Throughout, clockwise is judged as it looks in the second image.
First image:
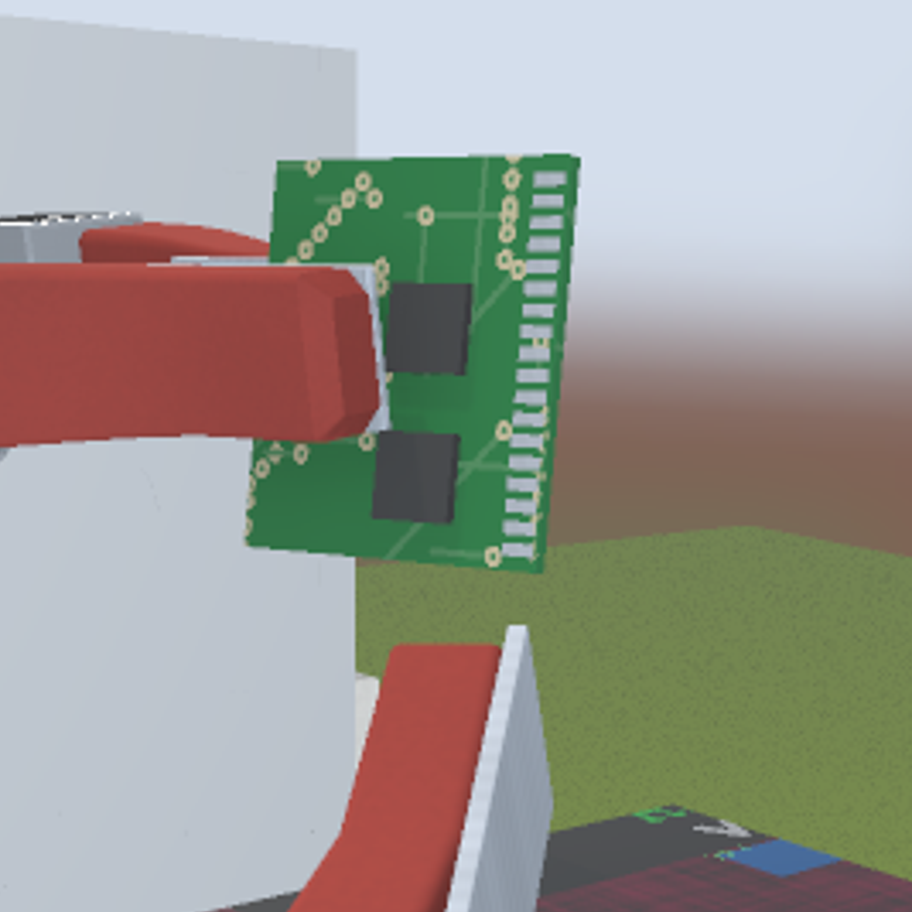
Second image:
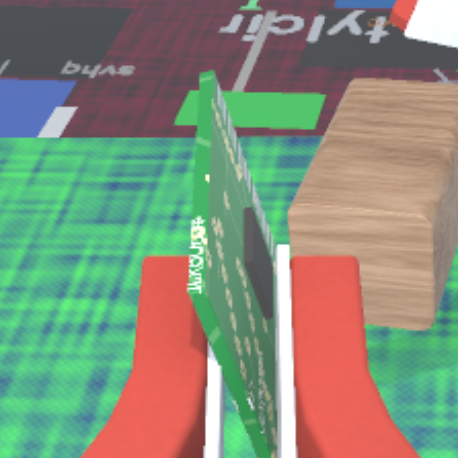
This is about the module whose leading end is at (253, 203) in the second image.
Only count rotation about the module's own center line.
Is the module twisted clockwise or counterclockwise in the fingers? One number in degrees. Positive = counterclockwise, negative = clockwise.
16
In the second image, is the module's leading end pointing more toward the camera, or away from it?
away
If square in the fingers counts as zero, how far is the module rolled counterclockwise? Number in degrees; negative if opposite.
16
